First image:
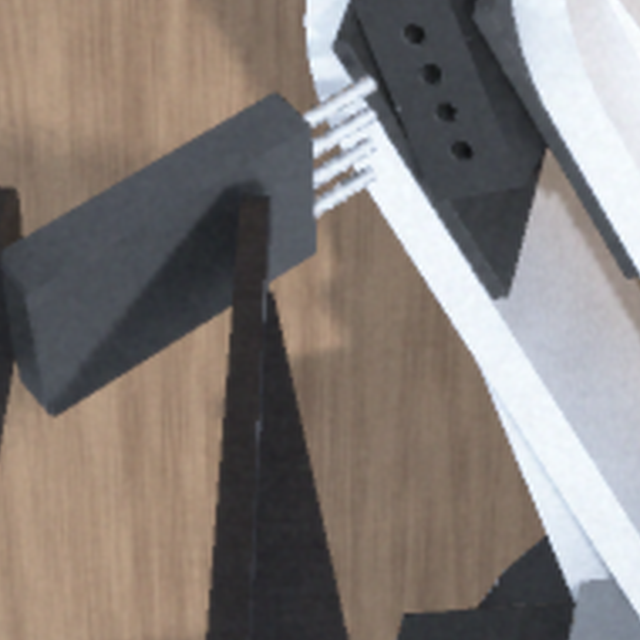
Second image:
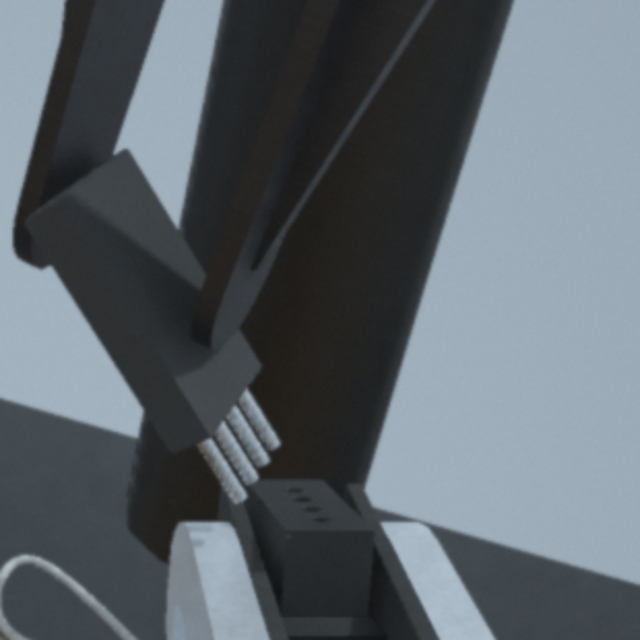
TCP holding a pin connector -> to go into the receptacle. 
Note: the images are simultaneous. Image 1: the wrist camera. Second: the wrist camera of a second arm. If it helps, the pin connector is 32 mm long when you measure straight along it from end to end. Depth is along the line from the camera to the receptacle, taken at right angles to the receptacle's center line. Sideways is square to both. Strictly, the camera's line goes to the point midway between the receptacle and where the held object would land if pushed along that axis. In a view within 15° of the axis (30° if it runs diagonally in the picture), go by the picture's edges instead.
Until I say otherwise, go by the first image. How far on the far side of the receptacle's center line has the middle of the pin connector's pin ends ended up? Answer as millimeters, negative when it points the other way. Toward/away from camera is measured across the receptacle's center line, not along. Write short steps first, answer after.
The first image: tip at [370, 129], receptacle at [437, 94]
The second image: tip at [257, 472], receptacle at [305, 503]
Let g be the gap along the axis, d the offset away from the first image's camera, and s the offset to the right in the first image
s ≈ -2.6 mm
In the first image it looks 5.3 mm out along the axis: 0.56 g + 0.83 d + 0.01 s = 5.3
In the second image it looks 2.7 mm out along the axis: 0.97 g - 0.2 d - 0.16 s = 2.7
Solving: g = 3.2 mm, d = 4.2 mm
Final answer: +4.2
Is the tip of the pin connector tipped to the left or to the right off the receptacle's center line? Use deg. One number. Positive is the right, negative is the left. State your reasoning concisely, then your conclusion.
Tip at [370, 129]
30 mm back along its center line: [50, 323]
If it were straight, that would be at [212, 338]
The difference has a component of 146.2 px to the left
At about 14.29 px/mm, that's 146.2 / 14.29 = 10.2 mm
Its rear end leans asin(10.2 / 30) = 20° that way, so its tip points to the right
Final answer: +20
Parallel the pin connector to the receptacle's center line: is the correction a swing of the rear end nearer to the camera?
yes
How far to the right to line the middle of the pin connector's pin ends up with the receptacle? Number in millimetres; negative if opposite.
+2.6
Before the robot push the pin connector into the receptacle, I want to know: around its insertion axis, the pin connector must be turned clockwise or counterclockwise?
Counterclockwise
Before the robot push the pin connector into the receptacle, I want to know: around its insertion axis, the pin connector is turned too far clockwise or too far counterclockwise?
Too far clockwise
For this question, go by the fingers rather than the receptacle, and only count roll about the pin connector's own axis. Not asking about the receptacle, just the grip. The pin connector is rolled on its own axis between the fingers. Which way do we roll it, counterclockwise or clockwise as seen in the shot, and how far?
Clockwise, 4°
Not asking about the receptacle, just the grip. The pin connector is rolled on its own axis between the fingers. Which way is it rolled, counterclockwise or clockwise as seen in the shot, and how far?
Counterclockwise, 4°
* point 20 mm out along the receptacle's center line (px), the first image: [344, 222]
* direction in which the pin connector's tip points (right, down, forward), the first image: [0.78, -0.47, 0.42]
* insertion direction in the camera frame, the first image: [0.36, -0.46, 0.81]
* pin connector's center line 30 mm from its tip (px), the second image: [90, 204]
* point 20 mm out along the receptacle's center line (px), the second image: [319, 296]
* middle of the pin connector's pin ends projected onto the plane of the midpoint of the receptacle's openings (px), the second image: [255, 504]
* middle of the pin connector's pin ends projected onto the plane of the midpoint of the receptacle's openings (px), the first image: [385, 109]
